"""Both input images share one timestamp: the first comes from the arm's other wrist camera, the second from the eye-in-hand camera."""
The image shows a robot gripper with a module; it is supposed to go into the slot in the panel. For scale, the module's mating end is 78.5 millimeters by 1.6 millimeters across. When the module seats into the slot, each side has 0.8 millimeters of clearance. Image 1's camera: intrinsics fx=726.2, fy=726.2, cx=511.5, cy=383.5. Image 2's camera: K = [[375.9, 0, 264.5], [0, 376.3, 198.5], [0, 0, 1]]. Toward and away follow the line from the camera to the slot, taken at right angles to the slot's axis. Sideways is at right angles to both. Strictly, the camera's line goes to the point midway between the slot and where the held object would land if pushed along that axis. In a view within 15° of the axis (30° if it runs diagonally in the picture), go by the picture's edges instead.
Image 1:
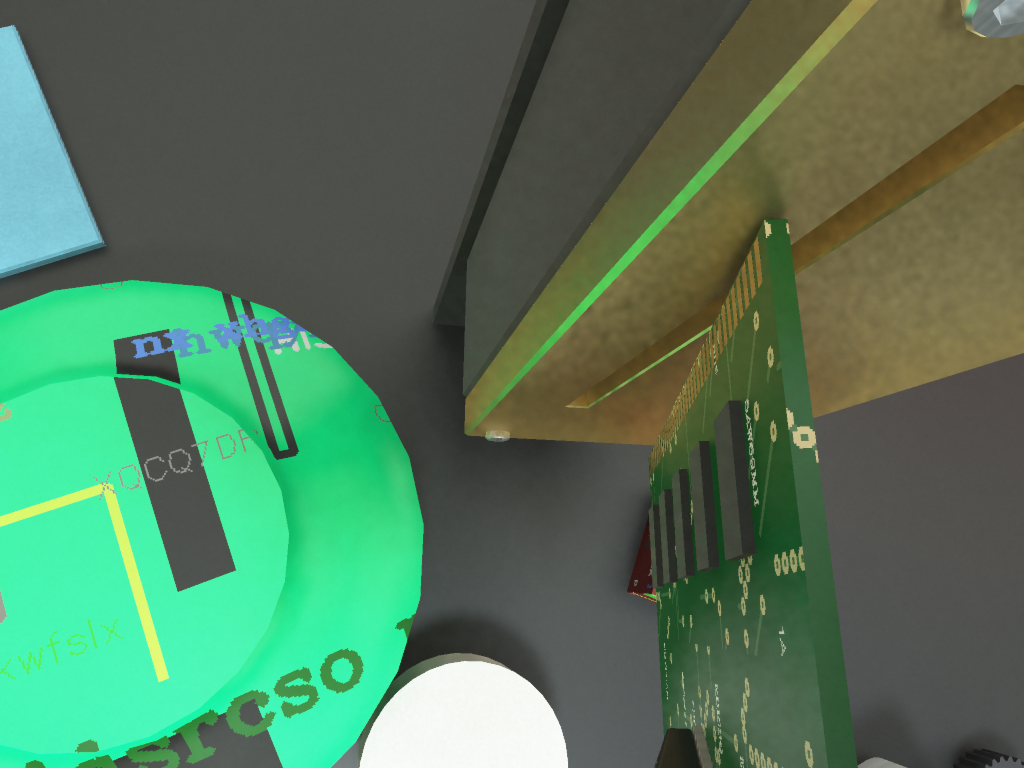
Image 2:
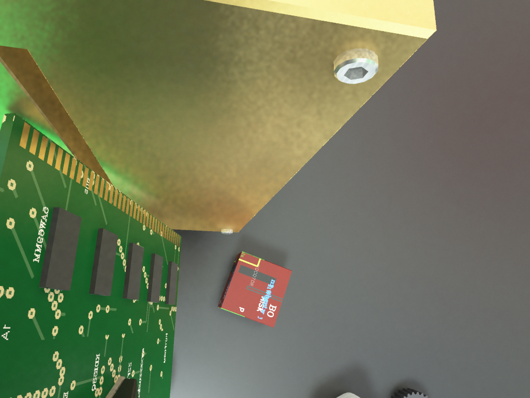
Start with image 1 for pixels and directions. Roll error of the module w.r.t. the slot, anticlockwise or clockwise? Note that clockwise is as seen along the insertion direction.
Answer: anticlockwise
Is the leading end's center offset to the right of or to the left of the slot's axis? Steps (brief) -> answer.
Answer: Leading end at x=688, y=387, slot at x=692, y=329
Gap along the axis ≈ 2.8 mm
Pushed straight in, it lands at x=687, y=364
Its miss has a component of 6.6 px to the left
Scale that way ≈ 9.12 px/mm
Offset = 6.6 / 9.12 = 0.7 mm
Answer: left
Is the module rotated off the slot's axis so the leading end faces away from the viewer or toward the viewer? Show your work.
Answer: If it were straight, the module would be seen about 76° from end-on
It's seen about 73° from end-on
Its rear end leans 76 - 73 = 3° toward the viewer, so its leading end points away from the viewer
Answer: away
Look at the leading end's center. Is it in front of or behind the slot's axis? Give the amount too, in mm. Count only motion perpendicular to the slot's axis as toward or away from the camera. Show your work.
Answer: Image 1: leading end at x=688, y=387, slot at x=692, y=329
Image 2: leading end at x=130, y=200, slot at x=94, y=170
Let g be the gap along the axis, d the offset away from image 1's camera, and s the offset to the right in image 1
s ≈ -0.7 mm
In image 1 it looks 7.0 mm out along the axis: 0.95 g + 0.31 d = 7.0
In image 2 it looks 8.4 mm across the axis (right is positive): 0.64 d + 0.77 s = 8.4
Solving: g = 2.8 mm, d = 14.0 mm
Answer: behind, 14.0 mm
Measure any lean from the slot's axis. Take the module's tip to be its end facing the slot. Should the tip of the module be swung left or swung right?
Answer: It should be swung right.
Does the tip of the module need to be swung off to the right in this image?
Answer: Yes.
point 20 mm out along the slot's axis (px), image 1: x=701, y=525
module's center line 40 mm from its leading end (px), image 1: x=715, y=752
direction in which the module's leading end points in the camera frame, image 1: [0.00, -0.95, 0.31]
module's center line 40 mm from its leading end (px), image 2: x=107, y=390
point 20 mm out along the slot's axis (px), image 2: x=81, y=272
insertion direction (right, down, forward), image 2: [0.02, -0.97, 0.24]
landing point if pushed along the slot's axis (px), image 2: x=131, y=189
